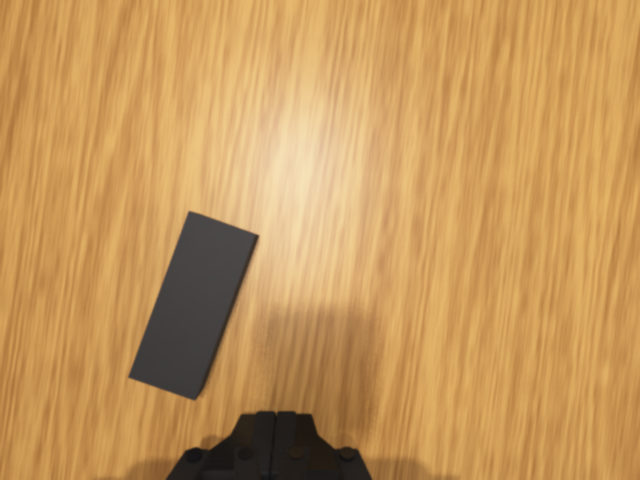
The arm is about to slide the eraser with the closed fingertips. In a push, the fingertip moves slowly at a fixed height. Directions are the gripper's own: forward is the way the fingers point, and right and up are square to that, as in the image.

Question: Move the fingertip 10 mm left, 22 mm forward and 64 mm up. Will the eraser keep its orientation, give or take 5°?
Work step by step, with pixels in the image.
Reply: The push goes from [276, 425] to [248, 227].
In the image, it goes mostly up.
The center of mass is at [196, 303].
The push's line passes right of the center of mass.
Pushing up, right of the center of mass, turns it counterclockwise.
Answer: No.
